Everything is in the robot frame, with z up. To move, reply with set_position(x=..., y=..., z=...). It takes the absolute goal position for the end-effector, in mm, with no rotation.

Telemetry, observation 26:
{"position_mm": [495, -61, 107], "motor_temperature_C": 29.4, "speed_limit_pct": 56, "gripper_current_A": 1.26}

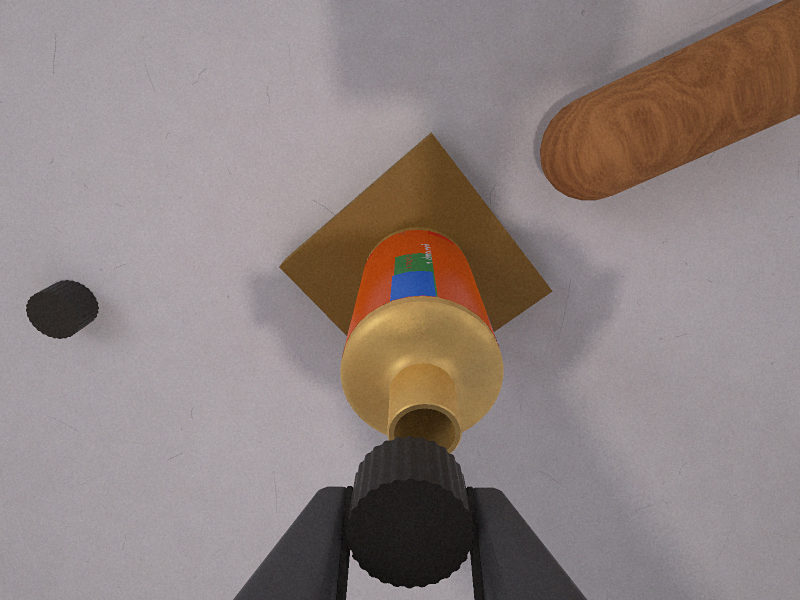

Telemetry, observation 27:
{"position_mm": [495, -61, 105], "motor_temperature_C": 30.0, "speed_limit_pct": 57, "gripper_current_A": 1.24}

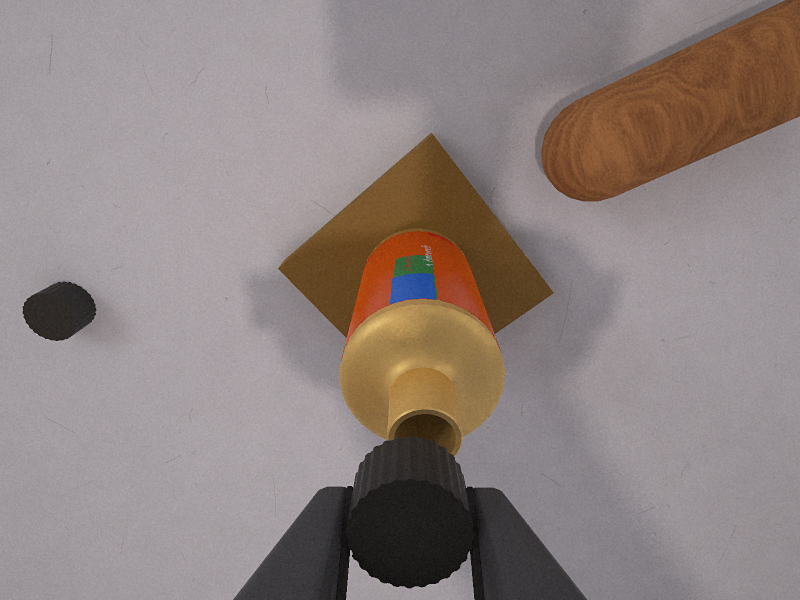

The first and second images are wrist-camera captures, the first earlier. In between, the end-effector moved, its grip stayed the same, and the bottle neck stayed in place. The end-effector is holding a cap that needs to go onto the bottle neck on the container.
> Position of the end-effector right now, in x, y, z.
[495, -61, 105]
